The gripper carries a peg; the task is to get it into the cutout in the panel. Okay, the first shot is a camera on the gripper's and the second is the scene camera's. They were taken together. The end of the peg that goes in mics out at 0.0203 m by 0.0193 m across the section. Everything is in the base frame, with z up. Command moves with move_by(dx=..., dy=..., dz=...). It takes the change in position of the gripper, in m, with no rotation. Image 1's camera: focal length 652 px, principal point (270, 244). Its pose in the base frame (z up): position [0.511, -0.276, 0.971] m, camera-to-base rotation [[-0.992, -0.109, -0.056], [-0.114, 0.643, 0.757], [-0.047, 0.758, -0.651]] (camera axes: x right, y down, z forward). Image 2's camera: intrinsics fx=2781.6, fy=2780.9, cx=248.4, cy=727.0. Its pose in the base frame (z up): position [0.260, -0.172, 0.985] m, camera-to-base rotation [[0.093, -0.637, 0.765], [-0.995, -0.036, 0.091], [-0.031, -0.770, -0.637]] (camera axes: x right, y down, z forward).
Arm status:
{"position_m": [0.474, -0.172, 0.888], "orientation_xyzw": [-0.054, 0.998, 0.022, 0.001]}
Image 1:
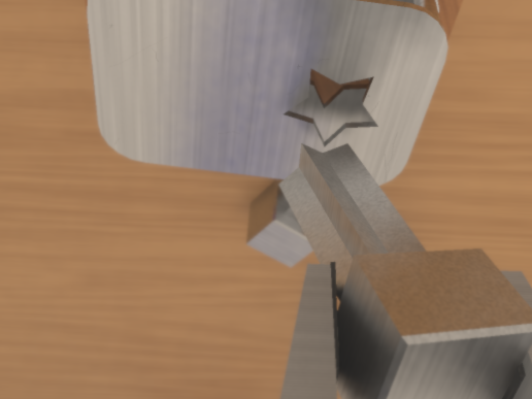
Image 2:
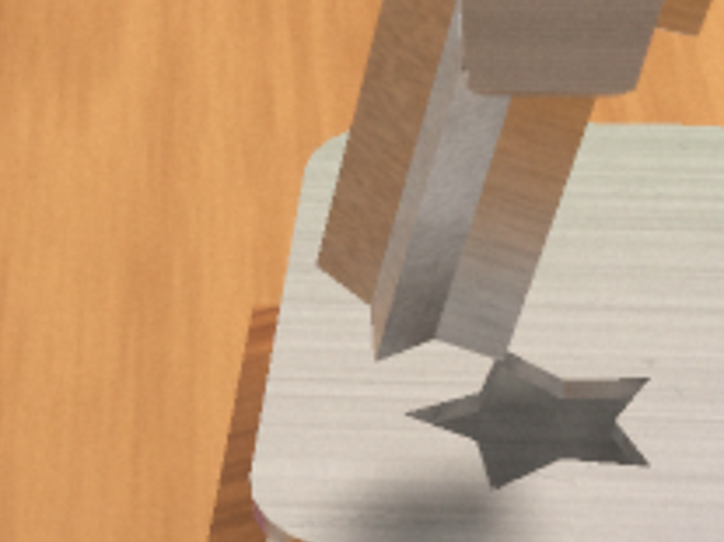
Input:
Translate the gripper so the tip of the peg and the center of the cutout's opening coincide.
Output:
move_by(dx=-0.003, dy=-0.012, dz=-0.011)
